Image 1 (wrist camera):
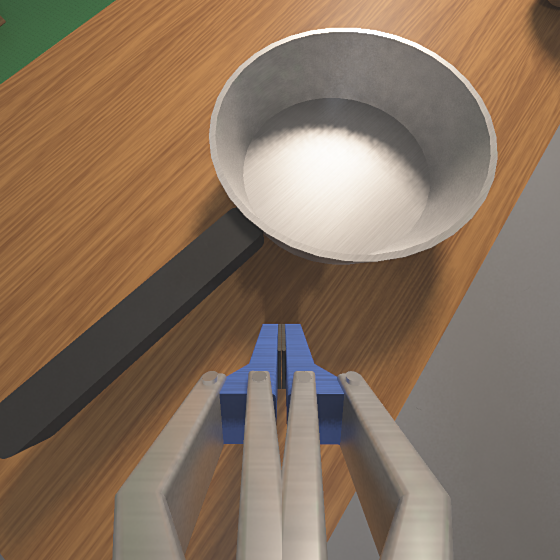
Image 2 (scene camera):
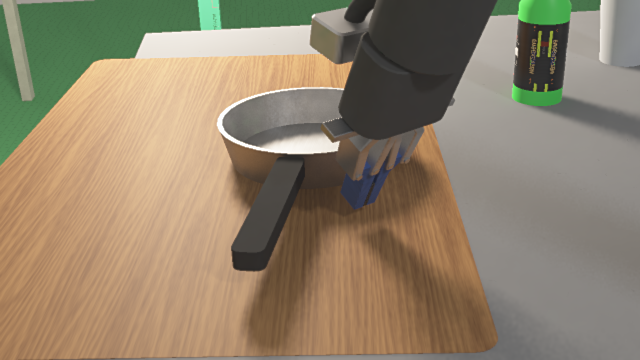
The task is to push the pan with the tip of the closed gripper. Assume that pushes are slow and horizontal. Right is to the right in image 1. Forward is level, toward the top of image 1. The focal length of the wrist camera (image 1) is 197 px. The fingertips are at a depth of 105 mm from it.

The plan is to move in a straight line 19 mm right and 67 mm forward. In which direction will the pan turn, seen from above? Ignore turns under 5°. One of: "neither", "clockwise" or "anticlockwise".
neither
